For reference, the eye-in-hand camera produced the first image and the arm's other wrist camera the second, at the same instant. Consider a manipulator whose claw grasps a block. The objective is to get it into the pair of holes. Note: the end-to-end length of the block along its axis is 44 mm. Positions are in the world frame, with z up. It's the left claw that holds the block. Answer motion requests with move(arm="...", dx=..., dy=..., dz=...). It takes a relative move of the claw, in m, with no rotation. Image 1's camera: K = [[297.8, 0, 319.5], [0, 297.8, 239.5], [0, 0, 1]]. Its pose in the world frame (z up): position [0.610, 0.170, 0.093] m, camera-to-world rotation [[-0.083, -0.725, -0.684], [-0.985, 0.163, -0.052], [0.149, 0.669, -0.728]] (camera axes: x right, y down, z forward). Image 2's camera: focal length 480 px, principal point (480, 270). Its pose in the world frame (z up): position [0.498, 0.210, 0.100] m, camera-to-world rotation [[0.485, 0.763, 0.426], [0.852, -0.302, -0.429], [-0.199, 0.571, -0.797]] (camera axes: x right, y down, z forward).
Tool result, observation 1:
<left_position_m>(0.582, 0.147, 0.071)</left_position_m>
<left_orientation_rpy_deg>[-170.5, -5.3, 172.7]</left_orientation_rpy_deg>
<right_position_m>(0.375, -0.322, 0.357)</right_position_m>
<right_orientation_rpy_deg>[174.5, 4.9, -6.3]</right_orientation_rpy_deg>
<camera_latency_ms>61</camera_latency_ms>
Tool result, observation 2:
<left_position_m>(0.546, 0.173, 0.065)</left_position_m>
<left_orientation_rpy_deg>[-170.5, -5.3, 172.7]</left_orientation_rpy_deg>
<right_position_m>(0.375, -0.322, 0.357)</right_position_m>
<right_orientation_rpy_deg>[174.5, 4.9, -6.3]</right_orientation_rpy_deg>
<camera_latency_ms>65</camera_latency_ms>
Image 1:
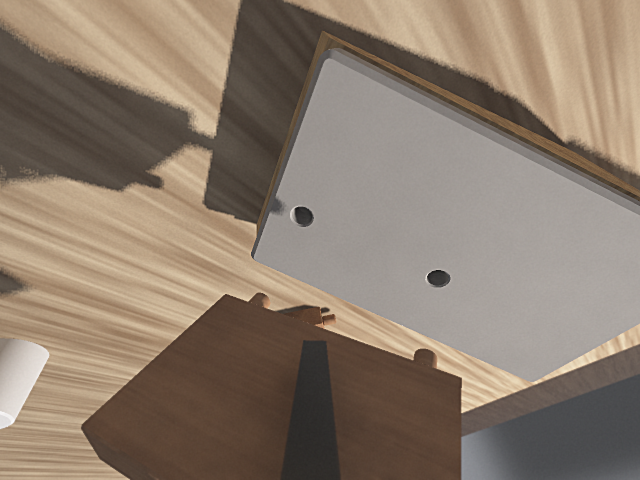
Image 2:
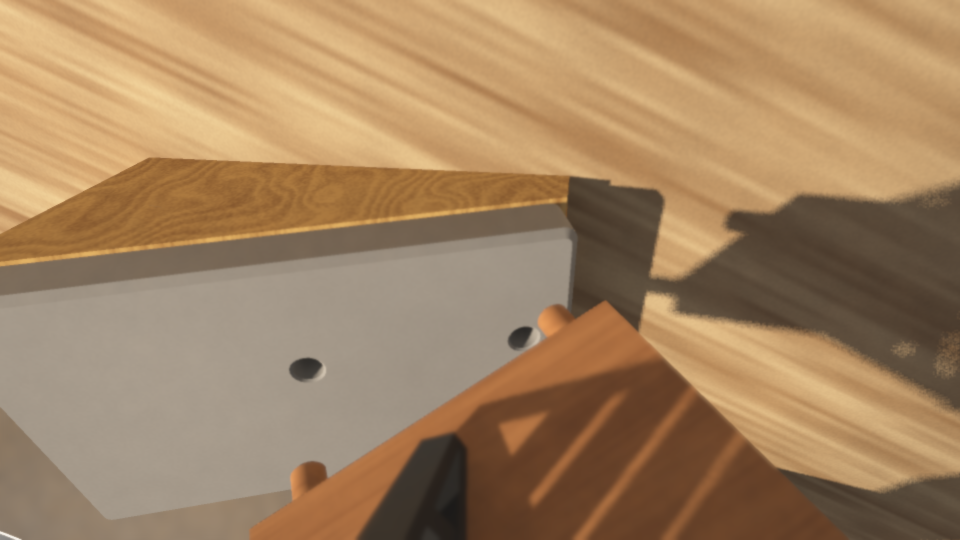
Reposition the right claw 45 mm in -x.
move(arm="right", dx=-0.045, dy=0.000, dz=0.000)
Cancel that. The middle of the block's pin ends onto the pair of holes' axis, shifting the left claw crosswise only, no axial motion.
move(arm="left", dx=0.010, dy=-0.007, dz=0.001)
